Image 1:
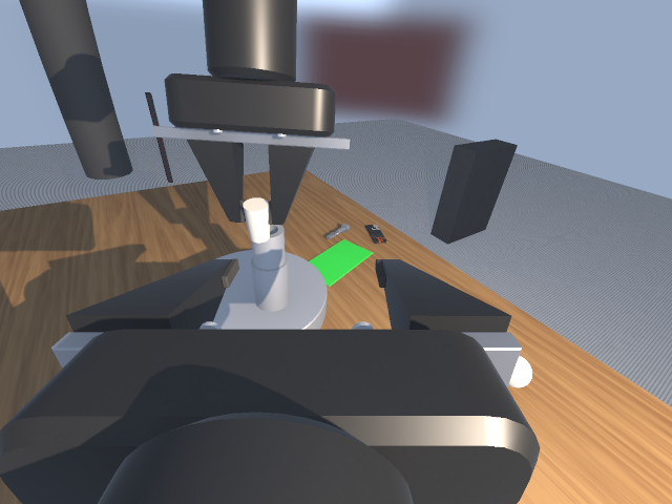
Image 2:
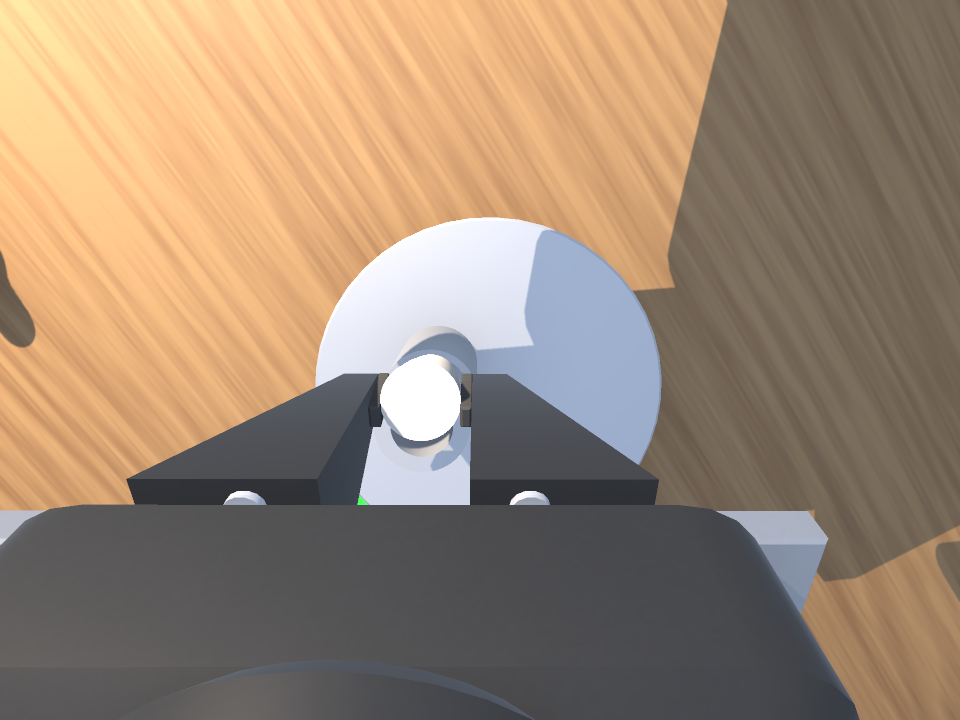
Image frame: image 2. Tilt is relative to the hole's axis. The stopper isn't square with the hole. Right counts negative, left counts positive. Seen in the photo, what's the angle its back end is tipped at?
1.9°

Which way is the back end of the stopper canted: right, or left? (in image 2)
It's canted left.

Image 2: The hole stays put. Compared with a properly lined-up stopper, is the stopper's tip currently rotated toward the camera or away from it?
The tip is rotated 6.3° away from the camera.

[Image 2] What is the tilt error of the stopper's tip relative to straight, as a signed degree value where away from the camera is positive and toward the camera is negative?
+6.3°

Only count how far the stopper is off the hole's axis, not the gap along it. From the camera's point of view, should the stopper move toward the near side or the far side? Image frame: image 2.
Toward the far side.

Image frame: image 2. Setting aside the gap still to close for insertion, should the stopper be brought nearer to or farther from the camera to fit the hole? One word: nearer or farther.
farther
